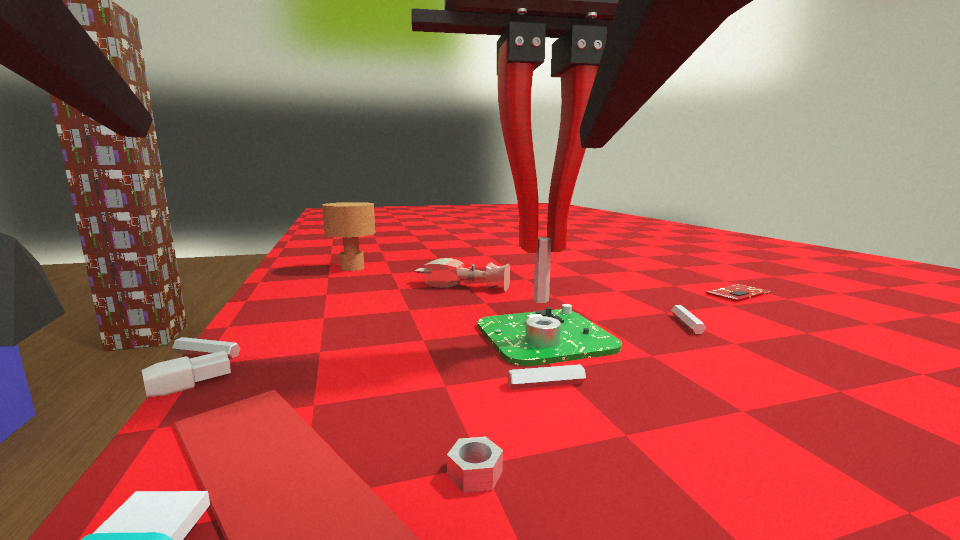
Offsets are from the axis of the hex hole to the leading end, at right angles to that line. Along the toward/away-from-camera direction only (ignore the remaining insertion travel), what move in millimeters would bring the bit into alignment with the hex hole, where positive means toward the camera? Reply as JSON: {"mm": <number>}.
{"mm": 3}
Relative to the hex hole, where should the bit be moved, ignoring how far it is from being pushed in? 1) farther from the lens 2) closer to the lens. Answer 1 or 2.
2
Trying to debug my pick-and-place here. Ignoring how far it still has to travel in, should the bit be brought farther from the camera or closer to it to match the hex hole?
Closer
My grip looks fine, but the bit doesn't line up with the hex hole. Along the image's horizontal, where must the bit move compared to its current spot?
To the right of it.
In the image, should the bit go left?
No
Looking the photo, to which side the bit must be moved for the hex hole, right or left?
Right
